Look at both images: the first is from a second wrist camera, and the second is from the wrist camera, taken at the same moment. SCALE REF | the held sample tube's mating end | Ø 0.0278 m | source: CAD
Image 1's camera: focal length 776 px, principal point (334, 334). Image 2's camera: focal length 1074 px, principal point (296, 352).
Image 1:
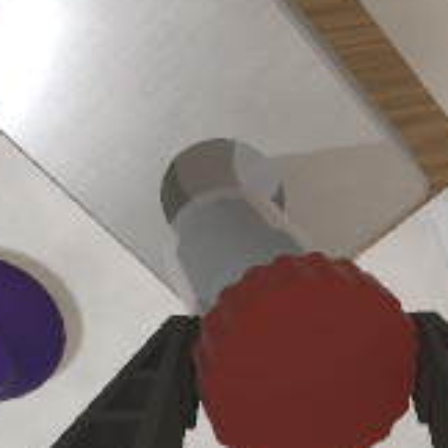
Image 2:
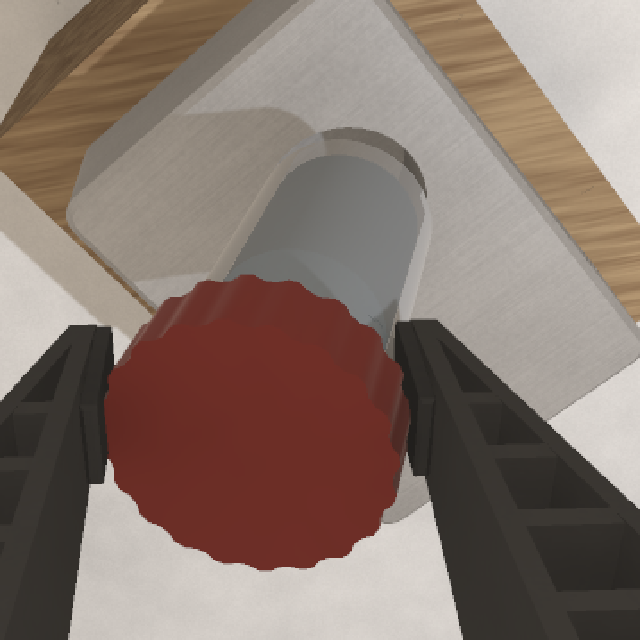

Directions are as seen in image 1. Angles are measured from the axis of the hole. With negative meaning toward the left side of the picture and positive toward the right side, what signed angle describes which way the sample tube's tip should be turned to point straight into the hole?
+15°
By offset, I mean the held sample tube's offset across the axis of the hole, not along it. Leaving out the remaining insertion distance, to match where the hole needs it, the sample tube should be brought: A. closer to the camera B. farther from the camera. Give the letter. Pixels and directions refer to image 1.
A
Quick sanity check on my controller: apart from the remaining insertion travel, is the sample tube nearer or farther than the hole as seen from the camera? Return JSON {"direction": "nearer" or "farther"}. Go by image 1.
{"direction": "farther"}
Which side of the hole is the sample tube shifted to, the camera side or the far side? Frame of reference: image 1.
The far side, 4.2 mm.
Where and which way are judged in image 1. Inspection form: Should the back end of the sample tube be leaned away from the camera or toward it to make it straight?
The back end should be leaned 6° away from the camera.
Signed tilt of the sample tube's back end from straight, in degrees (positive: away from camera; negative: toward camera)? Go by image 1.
-6°
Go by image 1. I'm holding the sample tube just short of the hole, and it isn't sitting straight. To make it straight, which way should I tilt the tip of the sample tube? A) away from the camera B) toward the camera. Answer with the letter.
B
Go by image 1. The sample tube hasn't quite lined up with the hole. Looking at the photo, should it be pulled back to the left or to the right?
It should be pulled back to the left.
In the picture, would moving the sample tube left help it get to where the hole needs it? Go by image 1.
Yes
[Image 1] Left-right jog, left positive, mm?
2.9 mm
